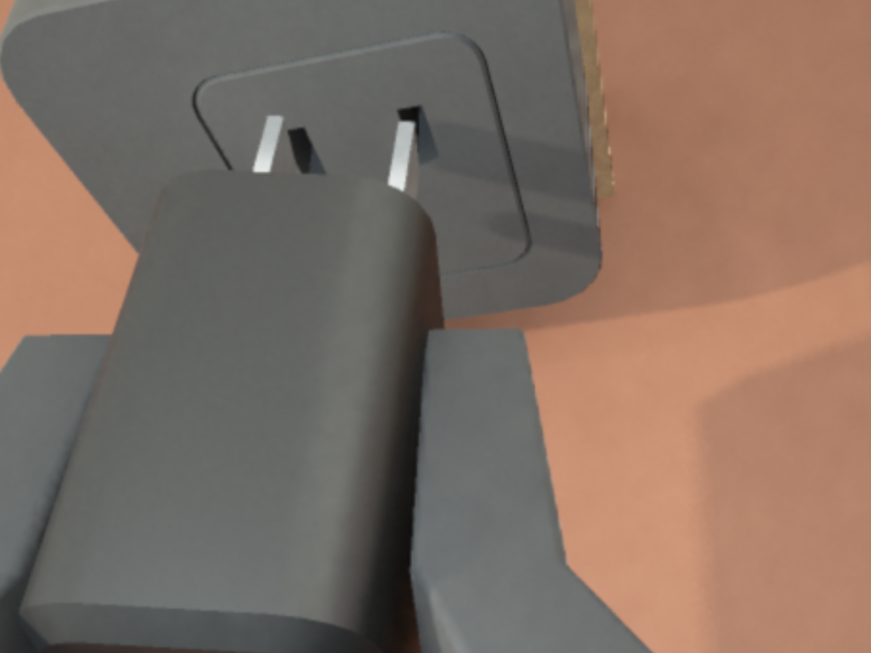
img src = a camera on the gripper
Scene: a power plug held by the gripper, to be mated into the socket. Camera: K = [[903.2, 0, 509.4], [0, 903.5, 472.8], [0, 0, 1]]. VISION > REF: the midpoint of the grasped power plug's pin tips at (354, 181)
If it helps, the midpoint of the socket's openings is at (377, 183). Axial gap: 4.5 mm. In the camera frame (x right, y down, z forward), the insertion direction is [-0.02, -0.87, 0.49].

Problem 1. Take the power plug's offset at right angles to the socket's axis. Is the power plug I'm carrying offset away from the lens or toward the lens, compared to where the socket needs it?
It's offset toward the lens.
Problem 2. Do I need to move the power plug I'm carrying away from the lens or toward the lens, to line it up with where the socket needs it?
I need to move it away from the lens.
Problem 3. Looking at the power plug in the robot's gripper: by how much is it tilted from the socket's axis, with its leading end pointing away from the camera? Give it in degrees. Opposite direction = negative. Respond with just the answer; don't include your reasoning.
-1.8
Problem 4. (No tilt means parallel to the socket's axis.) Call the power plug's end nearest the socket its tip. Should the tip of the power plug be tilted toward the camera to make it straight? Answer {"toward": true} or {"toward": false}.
{"toward": false}
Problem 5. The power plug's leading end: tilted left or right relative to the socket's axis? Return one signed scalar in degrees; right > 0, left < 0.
4.3
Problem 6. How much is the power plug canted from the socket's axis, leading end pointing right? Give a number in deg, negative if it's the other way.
4.3
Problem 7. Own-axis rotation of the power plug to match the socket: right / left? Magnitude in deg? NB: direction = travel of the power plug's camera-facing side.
Left, 11.6 deg
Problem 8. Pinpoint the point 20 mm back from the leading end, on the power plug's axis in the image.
(324, 335)
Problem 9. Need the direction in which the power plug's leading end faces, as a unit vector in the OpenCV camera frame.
[0.06, -0.88, 0.48]
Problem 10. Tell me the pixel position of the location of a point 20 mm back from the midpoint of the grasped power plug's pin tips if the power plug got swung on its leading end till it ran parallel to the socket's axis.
(340, 333)
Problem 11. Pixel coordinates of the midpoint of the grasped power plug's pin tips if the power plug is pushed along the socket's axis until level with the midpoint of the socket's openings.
(356, 151)
